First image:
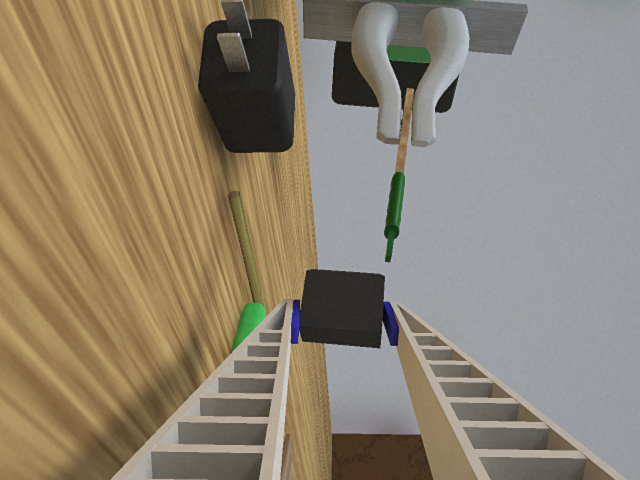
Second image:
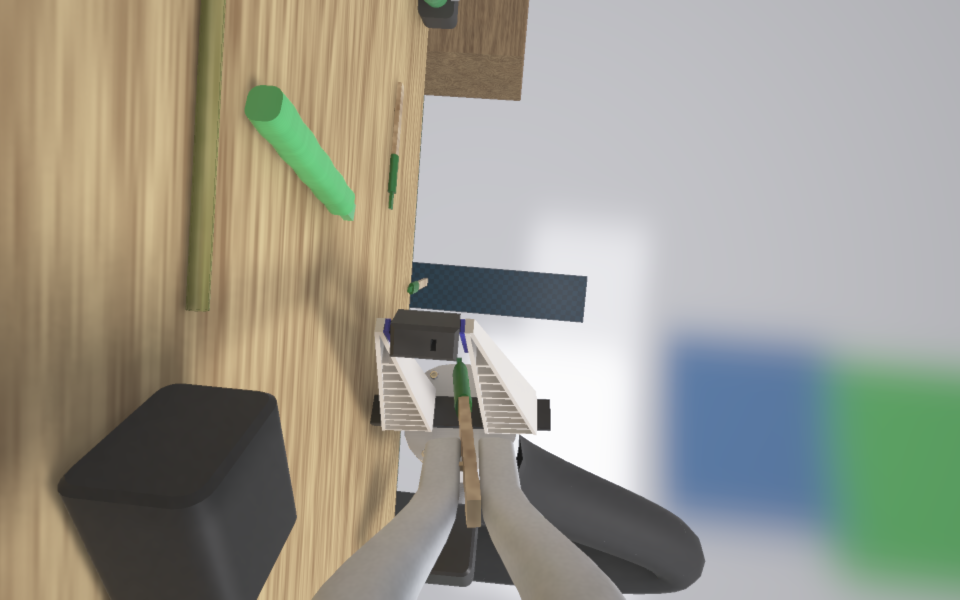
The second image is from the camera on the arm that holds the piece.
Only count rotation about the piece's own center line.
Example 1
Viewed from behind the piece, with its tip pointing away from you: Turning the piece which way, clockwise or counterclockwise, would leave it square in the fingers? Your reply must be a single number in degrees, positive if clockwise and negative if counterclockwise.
0
